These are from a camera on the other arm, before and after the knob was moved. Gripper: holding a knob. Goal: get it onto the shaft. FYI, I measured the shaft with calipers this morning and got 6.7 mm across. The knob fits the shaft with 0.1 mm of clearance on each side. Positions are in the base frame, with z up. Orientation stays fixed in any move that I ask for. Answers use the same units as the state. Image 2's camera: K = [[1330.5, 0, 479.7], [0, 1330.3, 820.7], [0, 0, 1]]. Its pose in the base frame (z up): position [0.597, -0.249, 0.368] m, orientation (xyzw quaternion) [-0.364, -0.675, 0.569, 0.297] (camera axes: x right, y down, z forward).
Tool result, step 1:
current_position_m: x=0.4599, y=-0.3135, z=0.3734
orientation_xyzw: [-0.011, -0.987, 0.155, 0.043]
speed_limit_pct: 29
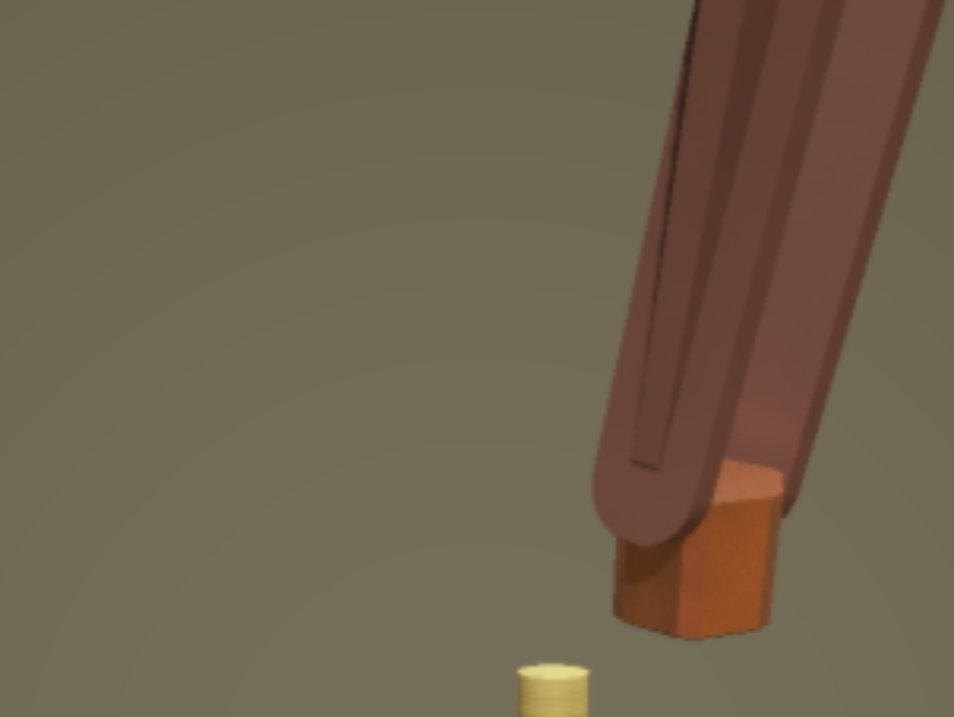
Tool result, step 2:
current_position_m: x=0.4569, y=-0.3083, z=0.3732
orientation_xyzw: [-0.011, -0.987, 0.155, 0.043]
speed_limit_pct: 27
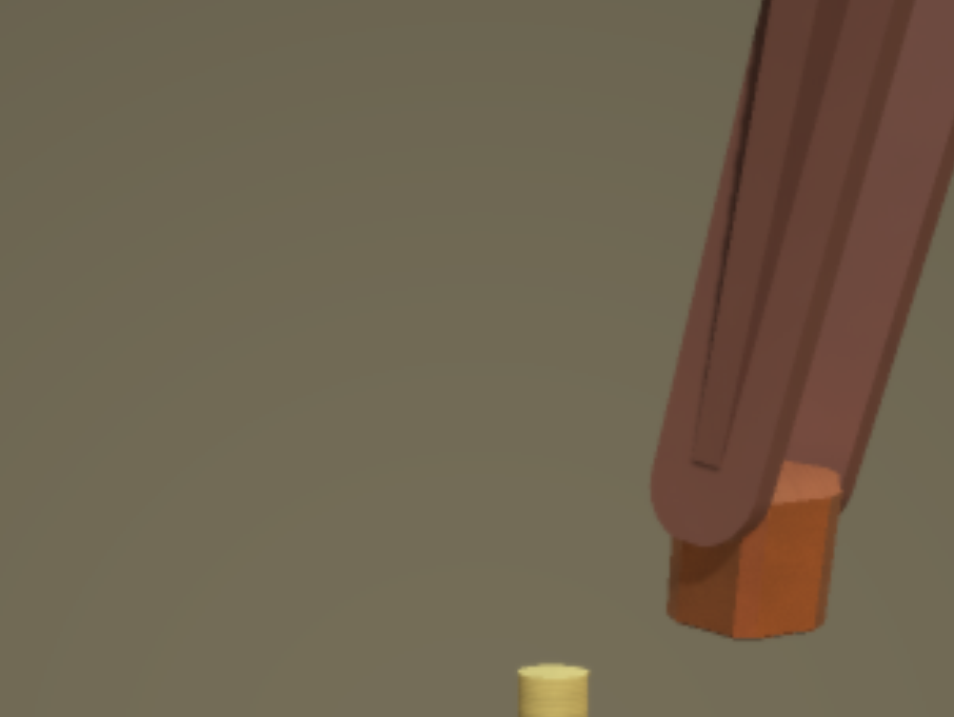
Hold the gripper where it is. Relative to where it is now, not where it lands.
x=0.0000, y=0.0000, z=0.0000
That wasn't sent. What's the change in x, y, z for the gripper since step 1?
x=-0.0030, y=0.0052, z=-0.0002
